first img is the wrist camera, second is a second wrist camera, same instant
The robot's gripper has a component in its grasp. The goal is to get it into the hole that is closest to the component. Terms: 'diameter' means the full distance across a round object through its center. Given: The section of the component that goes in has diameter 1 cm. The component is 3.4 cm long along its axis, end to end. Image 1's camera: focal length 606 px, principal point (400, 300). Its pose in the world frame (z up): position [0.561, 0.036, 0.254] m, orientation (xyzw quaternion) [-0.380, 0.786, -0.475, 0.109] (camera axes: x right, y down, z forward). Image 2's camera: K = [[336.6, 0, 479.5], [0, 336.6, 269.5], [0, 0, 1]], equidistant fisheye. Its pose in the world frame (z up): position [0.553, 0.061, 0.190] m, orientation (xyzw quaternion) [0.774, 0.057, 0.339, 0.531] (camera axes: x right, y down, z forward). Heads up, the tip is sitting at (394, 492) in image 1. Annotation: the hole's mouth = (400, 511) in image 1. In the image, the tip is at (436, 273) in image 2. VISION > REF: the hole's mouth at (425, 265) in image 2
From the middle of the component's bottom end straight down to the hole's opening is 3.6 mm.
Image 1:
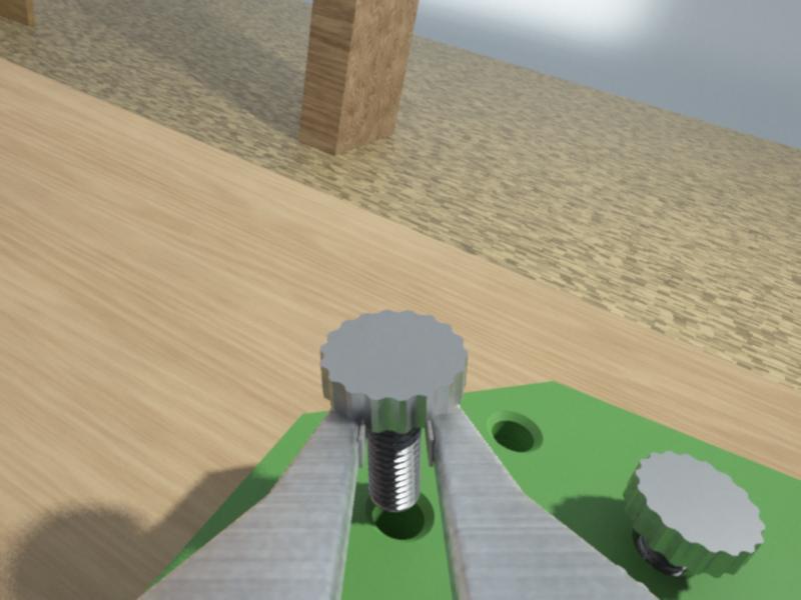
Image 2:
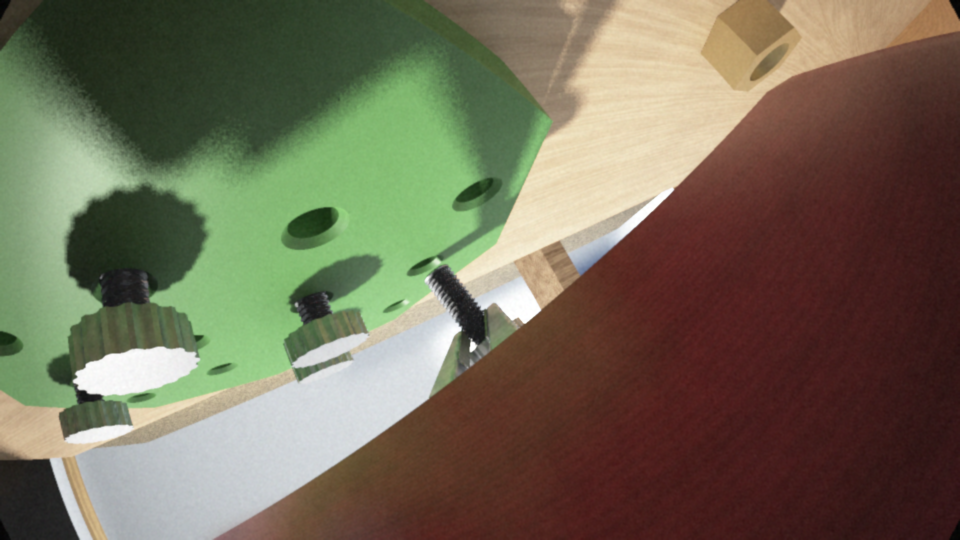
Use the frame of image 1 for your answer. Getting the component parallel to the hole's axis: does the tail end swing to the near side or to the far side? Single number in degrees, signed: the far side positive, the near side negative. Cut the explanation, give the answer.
+3
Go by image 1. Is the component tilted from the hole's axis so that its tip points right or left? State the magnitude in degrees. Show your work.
Tip at (394, 492)
30 mm back along its center line: (393, 371)
If it were straight, that would be at (427, 373)
The difference has a component of 32.7 px left
At about 6.02 px/mm, that's 32.7 / 6.02 = 5.4 mm
Its tail end leans asin(5.4 / 30) = 10° that way, so its tip points right
Answer: right, 10°
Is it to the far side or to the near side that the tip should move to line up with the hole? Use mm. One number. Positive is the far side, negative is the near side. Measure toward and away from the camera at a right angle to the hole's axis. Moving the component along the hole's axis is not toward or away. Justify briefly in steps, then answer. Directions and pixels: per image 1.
Image 1: tip at (394, 492), hole at (400, 511)
Image 2: tip at (436, 273), hole at (425, 265)
Let g be the gap along the axis, d the offset away from image 1's camera, and s the offset to the right in image 1
s ≈ -2.1 mm
In image 1 it looks 3.0 mm out along the axis: 0.64 g + 0.77 d + 0.01 s = 3.0
In image 2 it looks 3.7 mm out along the axis: 0.96 g + 0.29 d + 0.02 s = 3.7
Solving: g = 3.6 mm, d = 0.9 mm
Answer: -0.9
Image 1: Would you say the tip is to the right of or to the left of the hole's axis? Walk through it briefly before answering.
Tip at (394, 492), hole at (400, 511)
Gap along the axis ≈ 3.6 mm
Pushed straight in, it lands at (391, 504)
Its miss has a component of 10.7 px left
Scale that way ≈ 5.15 px/mm
Offset = 10.7 / 5.15 = 2.1 mm
Answer: left
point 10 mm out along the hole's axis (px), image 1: (410, 476)
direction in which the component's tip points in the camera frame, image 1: [0.00, 0.84, 0.54]
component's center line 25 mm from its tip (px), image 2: (483, 333)
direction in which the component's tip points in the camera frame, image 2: [-0.61, -0.75, 0.24]
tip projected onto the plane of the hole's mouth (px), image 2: (431, 263)
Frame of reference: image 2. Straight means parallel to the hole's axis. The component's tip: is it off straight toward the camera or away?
Away, by 4°.
